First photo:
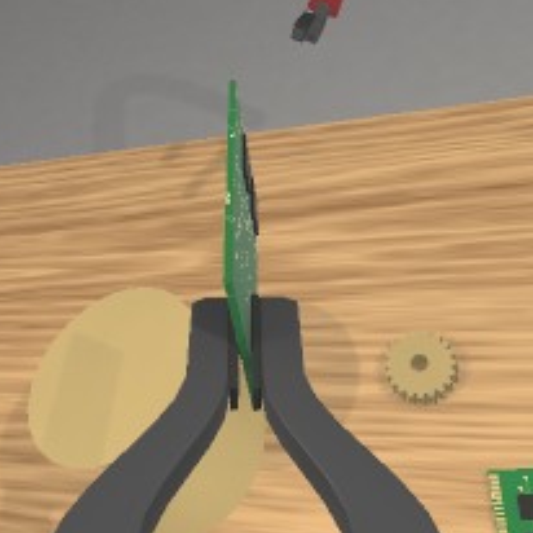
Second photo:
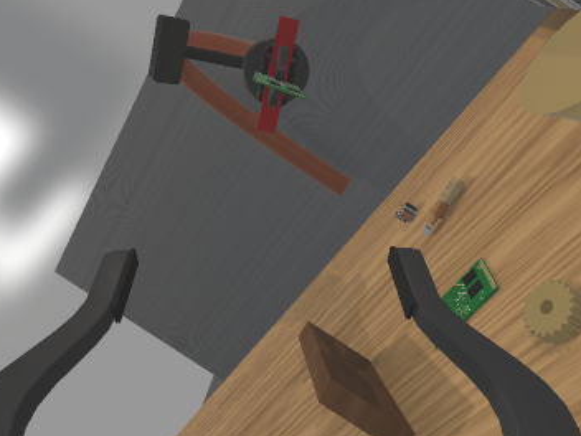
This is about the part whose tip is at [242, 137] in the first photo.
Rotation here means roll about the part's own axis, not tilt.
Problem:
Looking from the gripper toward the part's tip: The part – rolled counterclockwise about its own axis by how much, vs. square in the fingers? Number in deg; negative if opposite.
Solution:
8.1

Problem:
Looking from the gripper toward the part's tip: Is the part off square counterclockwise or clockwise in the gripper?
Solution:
counterclockwise

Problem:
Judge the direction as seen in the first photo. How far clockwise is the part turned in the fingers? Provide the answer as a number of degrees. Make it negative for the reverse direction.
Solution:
-8.1
